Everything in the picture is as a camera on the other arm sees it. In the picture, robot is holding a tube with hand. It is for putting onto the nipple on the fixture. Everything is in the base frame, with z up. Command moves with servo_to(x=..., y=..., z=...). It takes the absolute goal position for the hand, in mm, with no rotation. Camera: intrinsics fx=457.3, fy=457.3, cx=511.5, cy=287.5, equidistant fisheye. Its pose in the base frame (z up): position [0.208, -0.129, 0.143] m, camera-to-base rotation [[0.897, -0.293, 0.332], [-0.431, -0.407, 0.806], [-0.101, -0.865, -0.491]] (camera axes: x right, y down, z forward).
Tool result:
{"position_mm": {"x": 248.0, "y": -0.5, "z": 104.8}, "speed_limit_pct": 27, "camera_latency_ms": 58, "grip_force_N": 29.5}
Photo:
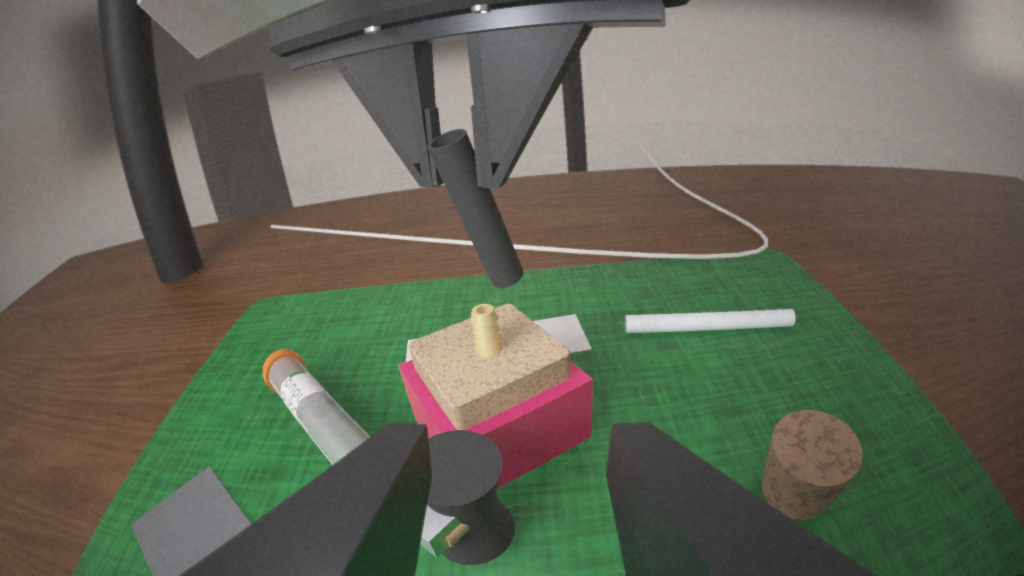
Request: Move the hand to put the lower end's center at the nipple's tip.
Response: servo_to(x=235.4, y=-5.8, z=98.3)
